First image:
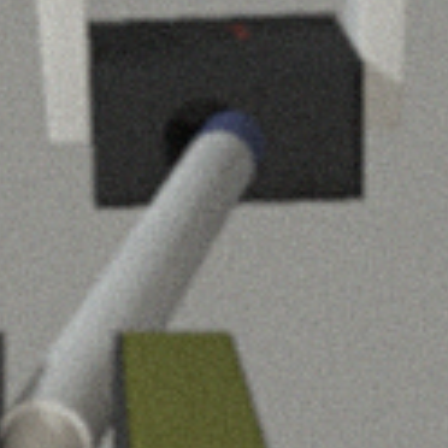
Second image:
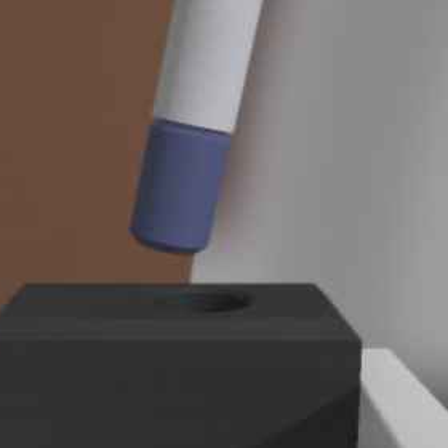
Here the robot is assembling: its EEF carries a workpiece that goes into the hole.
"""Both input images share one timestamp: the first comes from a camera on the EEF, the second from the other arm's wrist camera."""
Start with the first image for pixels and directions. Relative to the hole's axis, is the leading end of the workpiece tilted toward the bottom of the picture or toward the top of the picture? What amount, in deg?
0°
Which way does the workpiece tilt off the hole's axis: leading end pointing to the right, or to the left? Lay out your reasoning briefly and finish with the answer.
Leading end at [234, 141]
50 mm back along its center line: [167, 247]
If it were straight, that would be at [265, 249]
The difference has a component of 97.0 px to the left
At about 9.51 px/mm, that's 97.0 / 9.51 = 10.2 mm
Its back end leans asin(10.2 / 50) = 12° that way, so its leading end points to the right
Answer: Right
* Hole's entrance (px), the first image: [204, 140]
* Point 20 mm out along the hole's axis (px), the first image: [213, 178]
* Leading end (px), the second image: [166, 247]
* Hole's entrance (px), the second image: [200, 299]
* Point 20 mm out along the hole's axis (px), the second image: [202, 98]
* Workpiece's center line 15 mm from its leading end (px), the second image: [198, 96]
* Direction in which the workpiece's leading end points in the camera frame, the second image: [-0.20, 0.96, 0.20]
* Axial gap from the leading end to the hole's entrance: 5.5 mm
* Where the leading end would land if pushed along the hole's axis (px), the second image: [166, 301]
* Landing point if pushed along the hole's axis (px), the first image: [231, 131]
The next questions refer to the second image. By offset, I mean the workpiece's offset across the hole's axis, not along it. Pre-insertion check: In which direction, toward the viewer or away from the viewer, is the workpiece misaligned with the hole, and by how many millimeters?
Toward the viewer, 1.1 mm
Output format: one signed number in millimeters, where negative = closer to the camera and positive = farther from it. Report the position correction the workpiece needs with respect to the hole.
1.1
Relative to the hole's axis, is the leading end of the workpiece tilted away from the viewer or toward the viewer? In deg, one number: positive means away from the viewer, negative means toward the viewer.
0
